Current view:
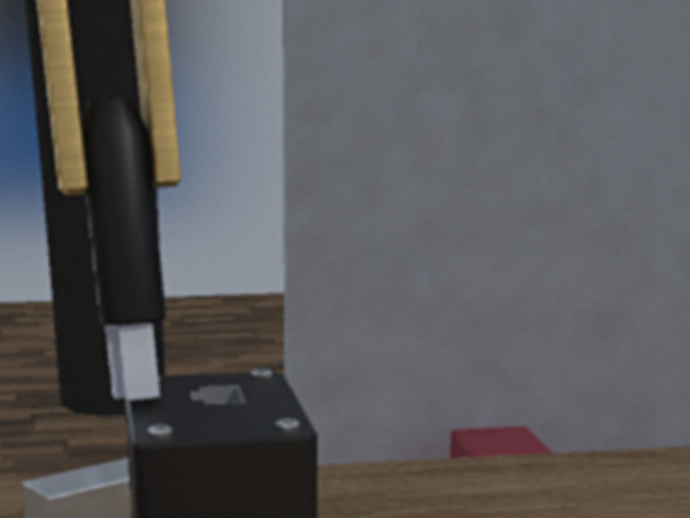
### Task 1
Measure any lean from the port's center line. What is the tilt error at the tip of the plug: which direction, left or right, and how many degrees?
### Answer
Right, 3°
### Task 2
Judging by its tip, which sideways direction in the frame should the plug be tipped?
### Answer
Left
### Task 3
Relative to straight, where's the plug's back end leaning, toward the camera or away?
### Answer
It's leaning away from the camera.
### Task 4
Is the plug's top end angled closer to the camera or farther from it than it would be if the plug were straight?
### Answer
It's angled farther from the camera.
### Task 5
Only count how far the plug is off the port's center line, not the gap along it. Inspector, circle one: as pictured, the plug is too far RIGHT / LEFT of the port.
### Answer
Left
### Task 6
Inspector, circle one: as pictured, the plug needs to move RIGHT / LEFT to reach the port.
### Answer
Right
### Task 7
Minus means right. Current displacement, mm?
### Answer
16.7 mm
